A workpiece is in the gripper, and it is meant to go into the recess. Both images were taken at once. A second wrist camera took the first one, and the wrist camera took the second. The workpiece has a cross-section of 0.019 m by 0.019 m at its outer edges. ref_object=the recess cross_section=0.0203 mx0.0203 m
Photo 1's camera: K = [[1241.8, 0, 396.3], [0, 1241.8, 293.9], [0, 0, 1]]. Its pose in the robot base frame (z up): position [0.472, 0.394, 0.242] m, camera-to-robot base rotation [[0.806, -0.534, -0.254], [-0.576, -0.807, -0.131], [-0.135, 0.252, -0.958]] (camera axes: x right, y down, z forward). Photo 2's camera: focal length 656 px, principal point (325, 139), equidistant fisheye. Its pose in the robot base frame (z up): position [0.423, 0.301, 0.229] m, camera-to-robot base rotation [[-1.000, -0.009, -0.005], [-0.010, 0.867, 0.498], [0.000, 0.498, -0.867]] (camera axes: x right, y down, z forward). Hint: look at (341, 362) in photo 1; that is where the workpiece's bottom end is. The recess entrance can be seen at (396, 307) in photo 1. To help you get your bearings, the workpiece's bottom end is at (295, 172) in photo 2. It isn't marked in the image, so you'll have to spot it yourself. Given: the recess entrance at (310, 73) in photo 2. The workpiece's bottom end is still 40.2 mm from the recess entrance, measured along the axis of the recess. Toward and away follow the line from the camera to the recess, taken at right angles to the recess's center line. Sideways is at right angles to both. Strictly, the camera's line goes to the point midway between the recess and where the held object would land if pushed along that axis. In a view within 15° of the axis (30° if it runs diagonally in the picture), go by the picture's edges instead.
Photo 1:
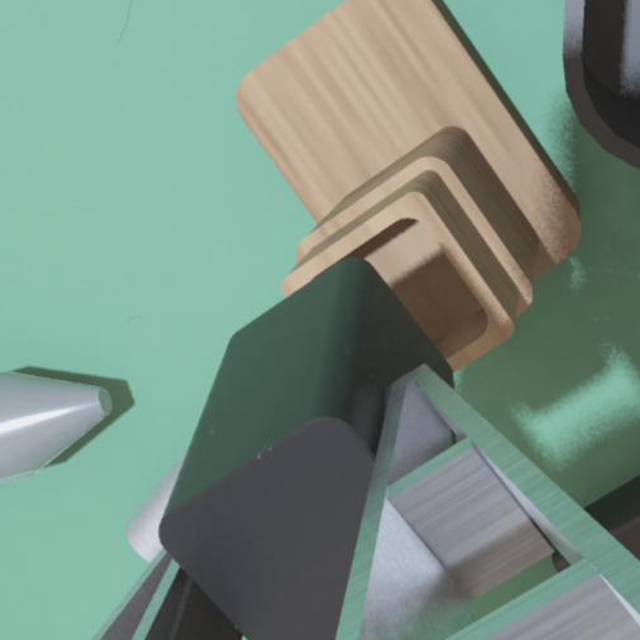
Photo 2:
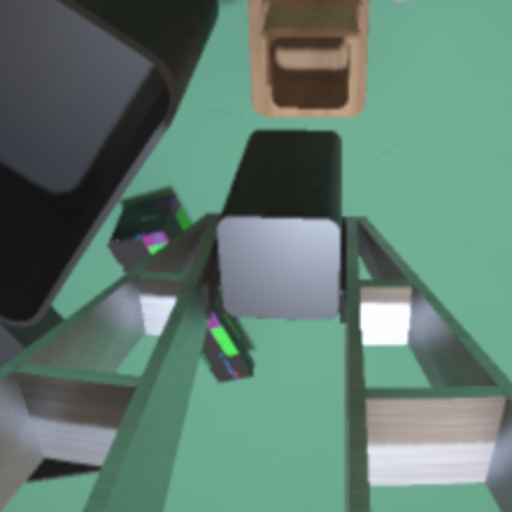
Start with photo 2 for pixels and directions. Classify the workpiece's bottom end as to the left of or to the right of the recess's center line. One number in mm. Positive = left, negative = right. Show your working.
Leading end at (295, 172), recess at (310, 73)
Gap along the axis ≈ 40.2 mm
Pushed straight in, it lands at (301, 88)
Its miss has a component of 7.6 px left
Scale that way ≈ 3.87 px/mm
Offset = 7.6 / 3.87 = 2.0 mm
Answer: 2.0
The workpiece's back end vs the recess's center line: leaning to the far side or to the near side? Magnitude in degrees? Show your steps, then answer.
If it were straight, the workpiece would be seen about 33° from end-on
It's seen about 24° from end-on
Its back end leans 33 - 24 = 9° to the near side, so its leading end points to the far side
Answer: near side, 9 degrees
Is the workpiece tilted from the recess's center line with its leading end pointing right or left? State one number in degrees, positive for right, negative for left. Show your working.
Leading end at (295, 172)
30 mm back along its center line: (283, 245)
If it were straight, that would be at (288, 268)
The difference has a component of 6.3 px left
At about 5.99 px/mm, that's 6.3 / 5.99 = 1.1 mm
Its back end leans asin(1.1 / 30) = 2° that way, so its leading end points right
Answer: 2
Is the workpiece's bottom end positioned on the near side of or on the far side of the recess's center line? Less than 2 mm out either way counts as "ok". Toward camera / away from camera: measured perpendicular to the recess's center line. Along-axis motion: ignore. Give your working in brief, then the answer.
Photo 2: leading end at (295, 172), recess at (310, 73)
Photo 1: leading end at (341, 362), recess at (396, 307)
Let g be the gap along the axis, d the offset away from photo 2's camera, and s the offset to the right in photo 2
s ≈ -2.0 mm
In photo 2 it looks 20.4 mm out along the axis: 0.41 g + 0.91 d + 0.01 s = 20.4
In photo 1 it looks 8.1 mm out along the axis: 0.29 g - 0.5 d + 0.81 s = 8.1
Solving: g = 40.6 mm, d = 4.1 mm
Answer: far side
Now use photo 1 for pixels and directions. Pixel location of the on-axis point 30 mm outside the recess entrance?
(362, 374)
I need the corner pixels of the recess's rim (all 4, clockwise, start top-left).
(297, 287), (413, 208), (496, 327), (380, 401)
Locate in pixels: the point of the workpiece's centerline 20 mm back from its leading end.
(327, 449)
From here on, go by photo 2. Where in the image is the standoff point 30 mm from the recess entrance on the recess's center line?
(307, 130)
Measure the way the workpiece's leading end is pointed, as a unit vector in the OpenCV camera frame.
[0.02, -0.36, 0.93]
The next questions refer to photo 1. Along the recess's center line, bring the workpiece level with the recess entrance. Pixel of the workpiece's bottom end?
(392, 274)
